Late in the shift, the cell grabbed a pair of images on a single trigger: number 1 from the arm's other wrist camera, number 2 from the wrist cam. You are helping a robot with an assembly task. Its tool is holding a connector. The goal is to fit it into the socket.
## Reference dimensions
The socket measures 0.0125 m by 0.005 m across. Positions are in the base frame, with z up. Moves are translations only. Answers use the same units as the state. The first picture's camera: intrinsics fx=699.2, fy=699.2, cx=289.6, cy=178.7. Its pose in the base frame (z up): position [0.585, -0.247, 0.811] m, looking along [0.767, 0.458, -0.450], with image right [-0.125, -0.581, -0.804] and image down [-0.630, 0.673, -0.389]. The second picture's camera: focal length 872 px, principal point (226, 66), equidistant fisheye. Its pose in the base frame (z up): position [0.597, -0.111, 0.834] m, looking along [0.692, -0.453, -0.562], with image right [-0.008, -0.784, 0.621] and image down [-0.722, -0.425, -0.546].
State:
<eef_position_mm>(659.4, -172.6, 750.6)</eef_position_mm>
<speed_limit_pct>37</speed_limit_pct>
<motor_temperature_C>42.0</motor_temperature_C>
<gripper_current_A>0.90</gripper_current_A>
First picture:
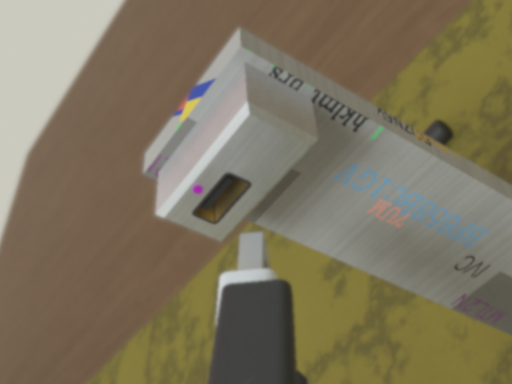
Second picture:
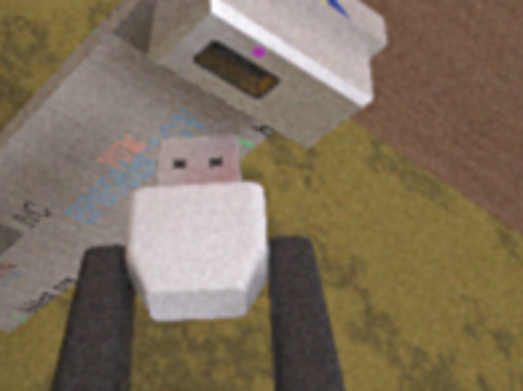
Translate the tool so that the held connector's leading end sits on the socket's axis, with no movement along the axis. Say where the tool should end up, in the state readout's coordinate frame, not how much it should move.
(659.4, -173.0, 758.6)
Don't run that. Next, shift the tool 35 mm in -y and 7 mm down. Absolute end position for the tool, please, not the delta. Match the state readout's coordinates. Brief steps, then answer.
Now at (659.4, -172.6, 750.6)
Move by (0.0, -35.0, -7.0)
x: 659.4 + 0.0 = 659.4
y: -172.6 - 35.0 = -207.6
z: 750.6 - 7.0 = 743.6
=> (659.4, -207.6, 743.6)
